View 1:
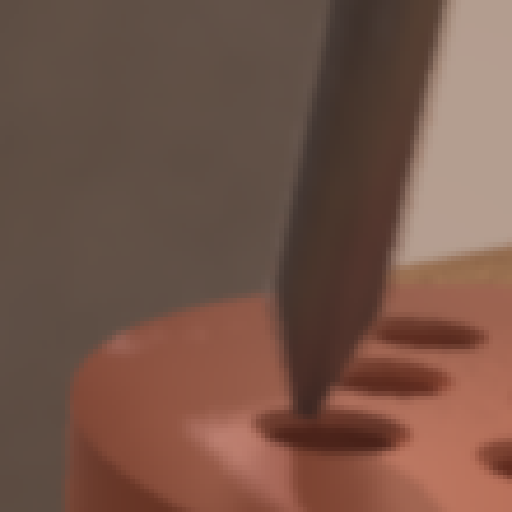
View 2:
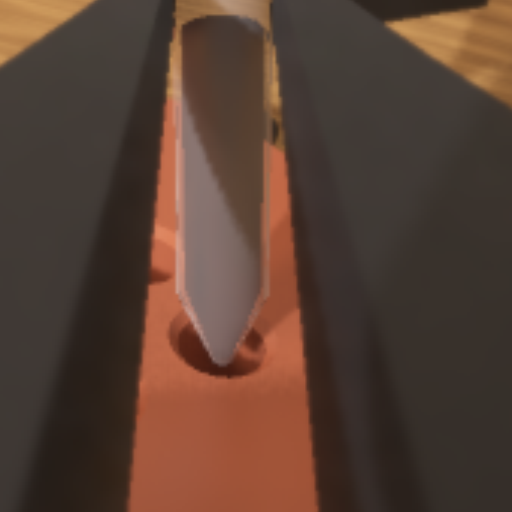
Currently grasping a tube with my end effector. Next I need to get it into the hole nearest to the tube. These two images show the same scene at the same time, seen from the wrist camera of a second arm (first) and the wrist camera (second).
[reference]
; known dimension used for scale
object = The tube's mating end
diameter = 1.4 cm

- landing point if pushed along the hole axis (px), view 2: (222, 359)
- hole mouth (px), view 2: (223, 337)
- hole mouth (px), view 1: (332, 429)
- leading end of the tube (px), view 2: (223, 357)
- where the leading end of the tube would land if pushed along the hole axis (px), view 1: (304, 417)
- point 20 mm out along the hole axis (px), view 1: (346, 252)

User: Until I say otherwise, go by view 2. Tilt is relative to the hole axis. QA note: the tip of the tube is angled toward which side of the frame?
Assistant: Right
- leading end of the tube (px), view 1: (304, 414)

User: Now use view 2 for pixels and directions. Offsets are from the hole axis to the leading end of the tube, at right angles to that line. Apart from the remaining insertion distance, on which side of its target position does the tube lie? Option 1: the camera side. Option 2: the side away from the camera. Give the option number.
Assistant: 1

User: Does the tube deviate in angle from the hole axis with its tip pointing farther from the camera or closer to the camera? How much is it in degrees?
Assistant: closer, 2°

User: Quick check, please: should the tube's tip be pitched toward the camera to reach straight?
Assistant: No
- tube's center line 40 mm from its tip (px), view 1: (376, 60)
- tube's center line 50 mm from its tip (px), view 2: (223, 67)
